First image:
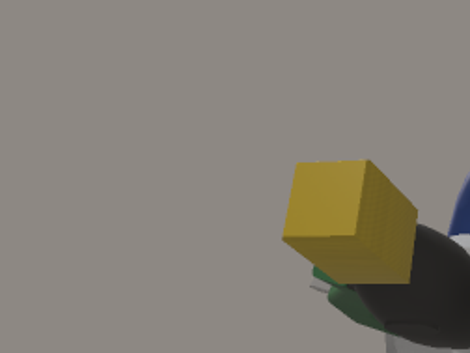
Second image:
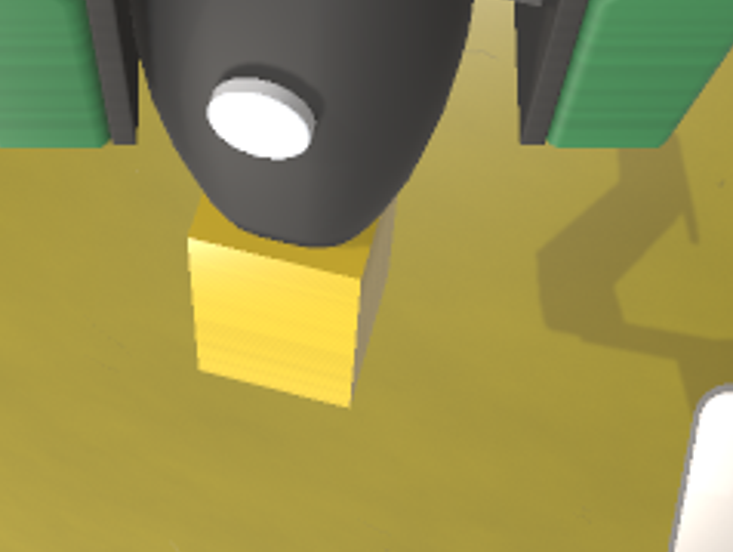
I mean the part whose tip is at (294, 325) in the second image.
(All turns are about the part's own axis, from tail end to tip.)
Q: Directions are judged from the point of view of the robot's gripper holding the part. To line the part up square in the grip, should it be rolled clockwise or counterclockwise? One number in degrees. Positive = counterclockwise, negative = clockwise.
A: 15.6
